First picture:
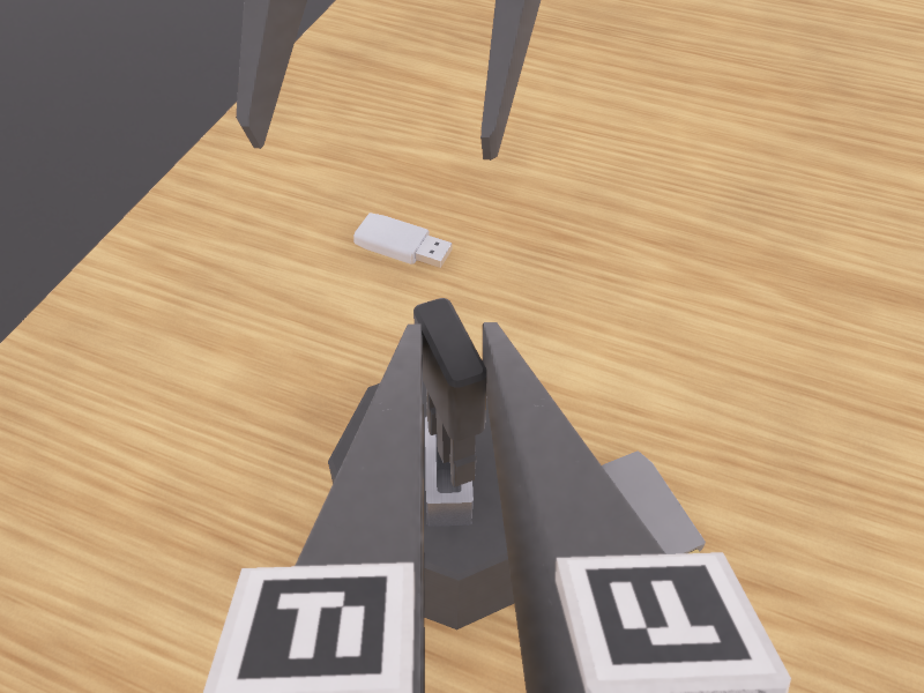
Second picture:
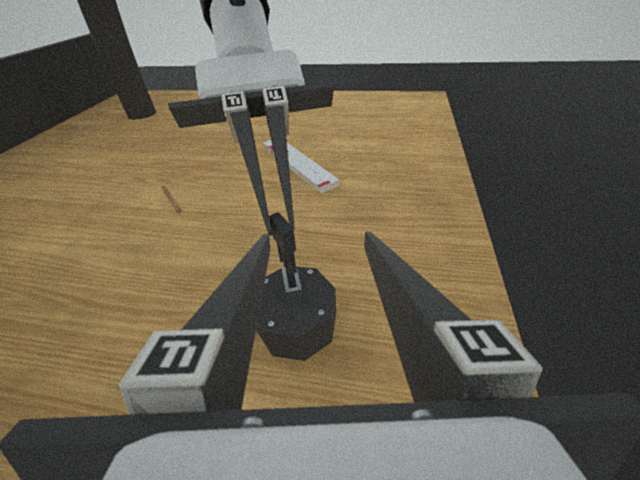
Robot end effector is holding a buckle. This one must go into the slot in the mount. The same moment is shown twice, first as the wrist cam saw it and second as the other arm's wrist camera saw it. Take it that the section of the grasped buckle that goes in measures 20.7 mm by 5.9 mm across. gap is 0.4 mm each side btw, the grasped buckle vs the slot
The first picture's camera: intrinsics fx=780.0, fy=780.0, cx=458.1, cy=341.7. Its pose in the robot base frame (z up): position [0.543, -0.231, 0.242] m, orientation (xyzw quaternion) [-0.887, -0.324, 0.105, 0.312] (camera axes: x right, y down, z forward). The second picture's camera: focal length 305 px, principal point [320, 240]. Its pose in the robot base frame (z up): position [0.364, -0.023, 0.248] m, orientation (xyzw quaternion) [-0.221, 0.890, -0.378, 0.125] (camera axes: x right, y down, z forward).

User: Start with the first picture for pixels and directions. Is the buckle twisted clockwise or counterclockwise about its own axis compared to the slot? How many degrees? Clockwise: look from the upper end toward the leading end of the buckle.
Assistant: 20° counterclockwise

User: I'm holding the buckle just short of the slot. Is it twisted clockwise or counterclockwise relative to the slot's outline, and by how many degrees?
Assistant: Counterclockwise, 20 degrees.

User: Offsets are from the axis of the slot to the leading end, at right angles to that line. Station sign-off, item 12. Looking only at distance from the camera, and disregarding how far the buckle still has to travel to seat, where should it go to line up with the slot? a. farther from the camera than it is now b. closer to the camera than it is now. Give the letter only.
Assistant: a

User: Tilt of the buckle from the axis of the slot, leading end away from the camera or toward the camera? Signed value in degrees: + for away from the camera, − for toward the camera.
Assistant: -1

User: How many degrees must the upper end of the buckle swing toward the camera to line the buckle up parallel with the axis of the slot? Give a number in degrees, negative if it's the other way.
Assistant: 1

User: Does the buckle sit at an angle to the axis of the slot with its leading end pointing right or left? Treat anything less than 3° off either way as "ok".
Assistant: ok

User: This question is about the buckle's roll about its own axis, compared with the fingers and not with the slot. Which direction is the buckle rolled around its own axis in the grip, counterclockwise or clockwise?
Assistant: Counterclockwise
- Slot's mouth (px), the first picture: [448, 457]
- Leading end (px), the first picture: [451, 454]
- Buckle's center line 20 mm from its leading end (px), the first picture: [450, 411]
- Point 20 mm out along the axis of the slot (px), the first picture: [448, 417]
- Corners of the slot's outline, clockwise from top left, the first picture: [435, 424], [458, 424], [461, 492], [437, 493]
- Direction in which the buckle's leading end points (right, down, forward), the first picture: [0.00, 0.63, 0.78]
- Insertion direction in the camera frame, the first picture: [-0.02, 0.62, 0.78]
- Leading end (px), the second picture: [288, 266]
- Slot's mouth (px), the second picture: [291, 277]
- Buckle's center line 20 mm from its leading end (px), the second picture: [285, 249]
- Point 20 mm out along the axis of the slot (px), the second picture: [288, 261]
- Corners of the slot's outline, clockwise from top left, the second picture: [285, 269], [293, 267], [297, 287], [289, 288]
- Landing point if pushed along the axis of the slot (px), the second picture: [289, 274]
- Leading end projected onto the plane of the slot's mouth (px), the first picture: [450, 471]
